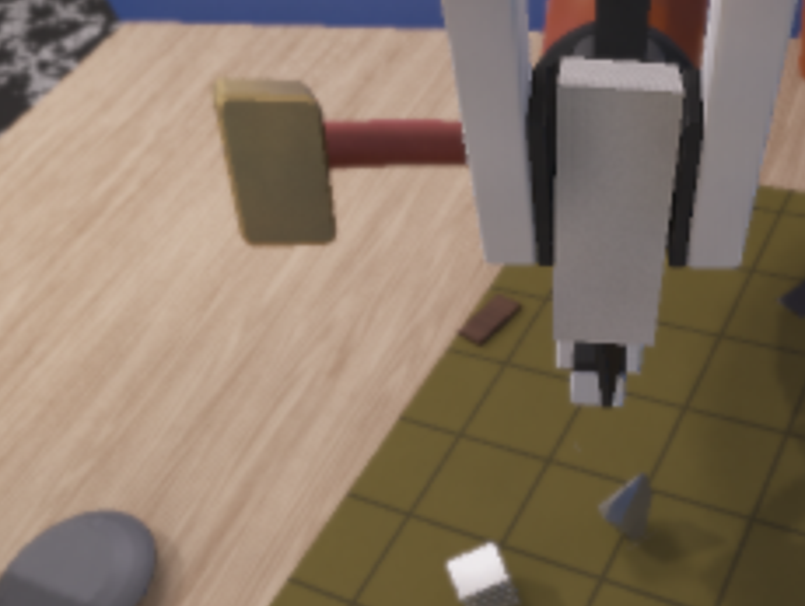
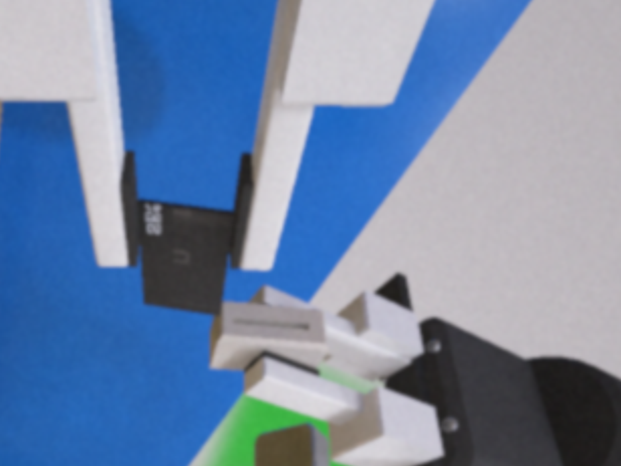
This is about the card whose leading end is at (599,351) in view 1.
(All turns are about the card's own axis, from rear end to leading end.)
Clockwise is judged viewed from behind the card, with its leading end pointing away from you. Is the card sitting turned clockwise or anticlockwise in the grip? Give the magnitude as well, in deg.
clockwise, 10.3°
